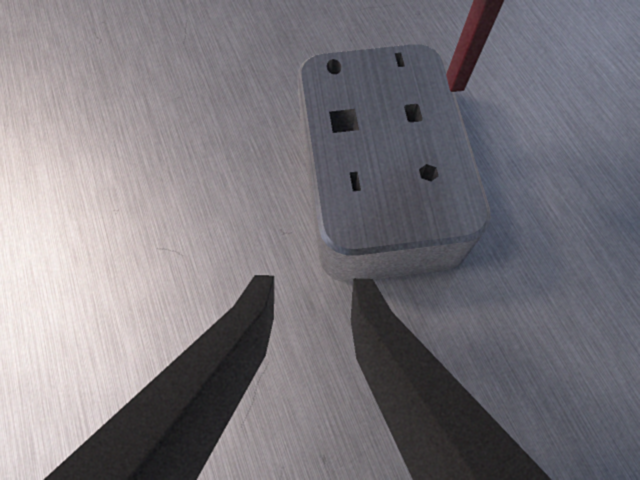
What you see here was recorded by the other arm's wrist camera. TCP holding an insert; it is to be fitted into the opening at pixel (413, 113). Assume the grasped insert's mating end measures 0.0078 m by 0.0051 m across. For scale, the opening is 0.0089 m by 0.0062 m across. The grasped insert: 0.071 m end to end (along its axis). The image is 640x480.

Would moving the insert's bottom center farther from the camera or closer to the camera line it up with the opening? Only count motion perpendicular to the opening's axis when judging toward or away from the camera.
Farther

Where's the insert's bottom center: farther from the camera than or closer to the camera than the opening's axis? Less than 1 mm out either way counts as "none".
Closer
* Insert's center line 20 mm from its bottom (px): (473, 38)
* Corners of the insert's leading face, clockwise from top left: (445, 72), (460, 71), (465, 90), (450, 92)
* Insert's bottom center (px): (455, 81)

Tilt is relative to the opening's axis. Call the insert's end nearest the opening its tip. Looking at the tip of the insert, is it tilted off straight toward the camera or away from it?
Away

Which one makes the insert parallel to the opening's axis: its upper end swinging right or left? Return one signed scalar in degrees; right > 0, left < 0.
-2
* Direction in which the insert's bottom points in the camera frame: [0.00, 0.33, 0.94]
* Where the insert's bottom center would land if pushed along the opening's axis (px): (436, 134)

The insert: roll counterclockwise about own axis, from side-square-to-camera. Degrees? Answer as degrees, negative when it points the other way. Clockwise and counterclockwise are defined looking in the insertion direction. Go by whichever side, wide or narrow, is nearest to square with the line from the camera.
30
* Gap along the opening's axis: 29.4 mm
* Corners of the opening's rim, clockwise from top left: (403, 104), (418, 103), (423, 121), (408, 122)
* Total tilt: 4 degrees
